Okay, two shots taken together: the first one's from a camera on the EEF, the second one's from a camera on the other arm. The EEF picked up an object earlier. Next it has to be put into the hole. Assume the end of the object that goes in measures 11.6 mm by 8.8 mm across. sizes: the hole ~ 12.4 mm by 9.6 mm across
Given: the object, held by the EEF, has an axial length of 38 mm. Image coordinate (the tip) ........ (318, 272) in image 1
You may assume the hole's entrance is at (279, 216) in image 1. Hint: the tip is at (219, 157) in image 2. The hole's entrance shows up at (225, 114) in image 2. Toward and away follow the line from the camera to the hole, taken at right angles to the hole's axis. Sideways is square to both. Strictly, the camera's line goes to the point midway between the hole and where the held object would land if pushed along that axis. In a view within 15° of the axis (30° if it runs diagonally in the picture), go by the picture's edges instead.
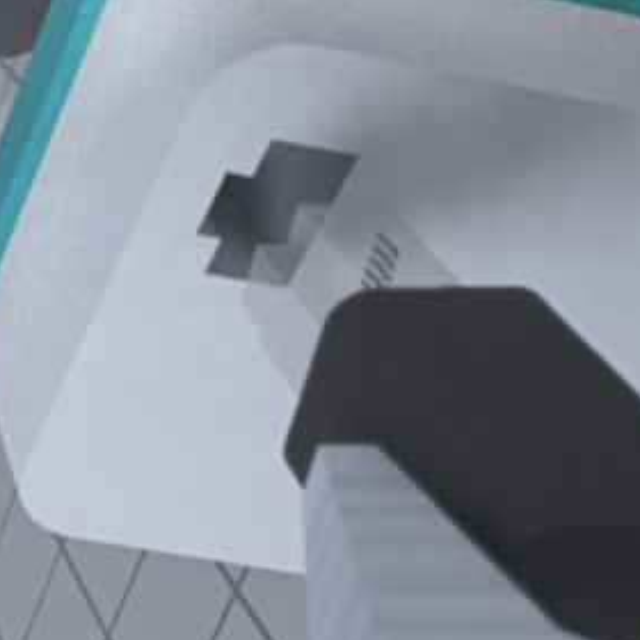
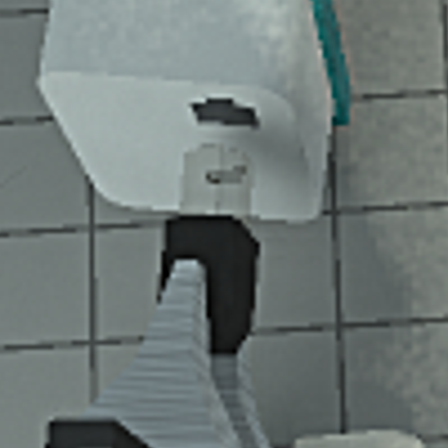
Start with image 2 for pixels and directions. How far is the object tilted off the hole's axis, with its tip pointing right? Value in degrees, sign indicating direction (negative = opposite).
-3
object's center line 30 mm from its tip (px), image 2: (206, 305)

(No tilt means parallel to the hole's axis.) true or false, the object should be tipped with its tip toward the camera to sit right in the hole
false

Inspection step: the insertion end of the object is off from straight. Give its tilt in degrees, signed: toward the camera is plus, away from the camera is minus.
2°
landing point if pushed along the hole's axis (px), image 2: (225, 115)
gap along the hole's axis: 8.8 mm
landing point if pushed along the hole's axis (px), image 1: (281, 215)
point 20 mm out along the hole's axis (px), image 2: (211, 210)

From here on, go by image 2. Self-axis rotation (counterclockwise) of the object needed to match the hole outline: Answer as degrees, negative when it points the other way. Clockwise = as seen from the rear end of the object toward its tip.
-11

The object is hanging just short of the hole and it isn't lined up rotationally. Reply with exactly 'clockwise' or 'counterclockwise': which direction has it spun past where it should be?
counterclockwise
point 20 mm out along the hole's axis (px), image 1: (369, 355)
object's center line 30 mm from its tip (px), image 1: (514, 513)
